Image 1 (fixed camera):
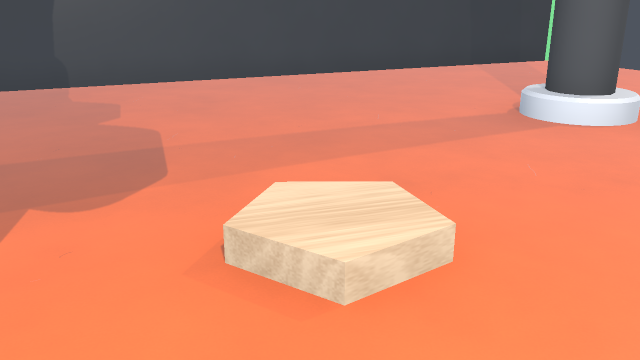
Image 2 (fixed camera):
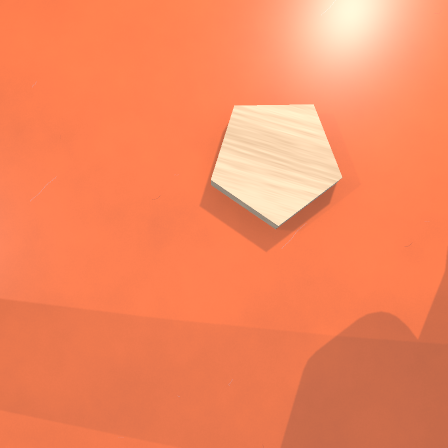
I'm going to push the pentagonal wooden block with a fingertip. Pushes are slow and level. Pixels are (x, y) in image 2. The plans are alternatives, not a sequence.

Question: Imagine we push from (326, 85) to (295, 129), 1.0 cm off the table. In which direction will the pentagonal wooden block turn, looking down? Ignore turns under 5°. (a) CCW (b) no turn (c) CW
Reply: b

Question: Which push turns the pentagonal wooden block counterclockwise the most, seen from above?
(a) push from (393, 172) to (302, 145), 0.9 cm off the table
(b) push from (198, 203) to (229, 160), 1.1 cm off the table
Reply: (a)

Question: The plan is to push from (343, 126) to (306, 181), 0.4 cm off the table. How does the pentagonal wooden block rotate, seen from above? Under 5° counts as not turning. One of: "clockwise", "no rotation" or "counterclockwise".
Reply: clockwise

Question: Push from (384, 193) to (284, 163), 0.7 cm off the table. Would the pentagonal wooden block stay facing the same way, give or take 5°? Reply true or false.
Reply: true

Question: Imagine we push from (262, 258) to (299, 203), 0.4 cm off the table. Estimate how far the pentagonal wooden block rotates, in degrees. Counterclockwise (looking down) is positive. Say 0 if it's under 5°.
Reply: 23

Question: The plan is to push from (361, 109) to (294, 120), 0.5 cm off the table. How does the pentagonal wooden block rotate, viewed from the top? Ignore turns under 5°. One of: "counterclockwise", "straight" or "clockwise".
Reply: counterclockwise
